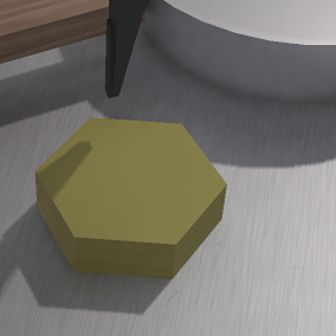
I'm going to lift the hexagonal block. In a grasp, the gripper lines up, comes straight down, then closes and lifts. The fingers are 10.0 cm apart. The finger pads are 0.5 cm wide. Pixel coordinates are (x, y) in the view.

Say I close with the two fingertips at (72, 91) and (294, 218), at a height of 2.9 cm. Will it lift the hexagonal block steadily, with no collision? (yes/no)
no
